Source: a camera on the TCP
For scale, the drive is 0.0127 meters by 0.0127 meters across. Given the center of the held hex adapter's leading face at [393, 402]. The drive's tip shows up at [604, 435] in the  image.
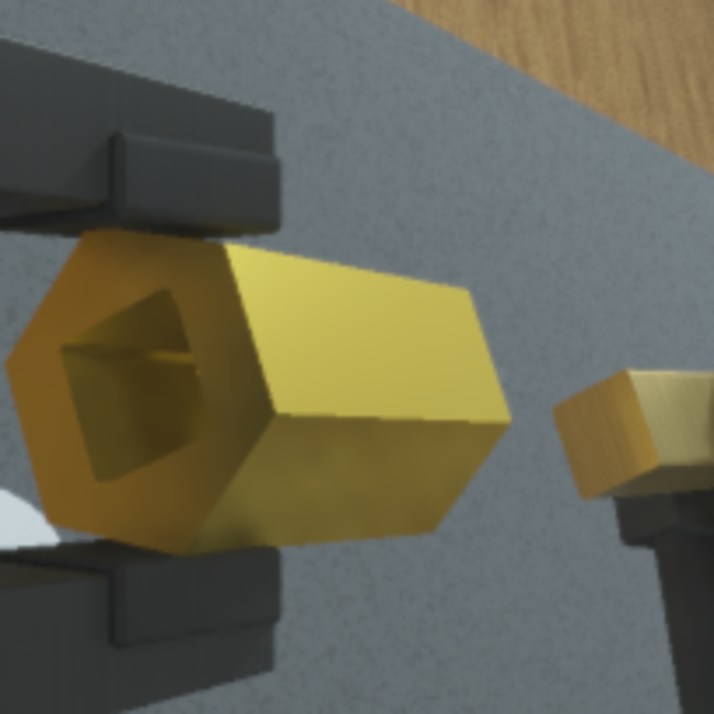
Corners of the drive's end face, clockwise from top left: [549, 407], [627, 367], [661, 464], [581, 502]
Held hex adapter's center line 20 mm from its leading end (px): [271, 395]
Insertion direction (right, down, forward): [0.53, 0.01, 0.85]
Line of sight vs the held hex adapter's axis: 34°
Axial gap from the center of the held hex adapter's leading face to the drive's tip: 32.1 mm
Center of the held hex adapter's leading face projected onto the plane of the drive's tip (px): [572, 403]
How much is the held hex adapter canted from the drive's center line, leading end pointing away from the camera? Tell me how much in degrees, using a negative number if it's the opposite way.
9
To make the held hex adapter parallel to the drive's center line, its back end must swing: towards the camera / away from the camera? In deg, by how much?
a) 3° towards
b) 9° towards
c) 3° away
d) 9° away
d
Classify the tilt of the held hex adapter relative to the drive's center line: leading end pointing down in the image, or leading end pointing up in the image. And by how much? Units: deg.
Down, 1°
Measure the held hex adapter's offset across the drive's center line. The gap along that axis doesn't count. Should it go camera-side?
Yes.
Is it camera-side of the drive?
No.
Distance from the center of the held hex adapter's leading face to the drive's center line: 6.2 mm
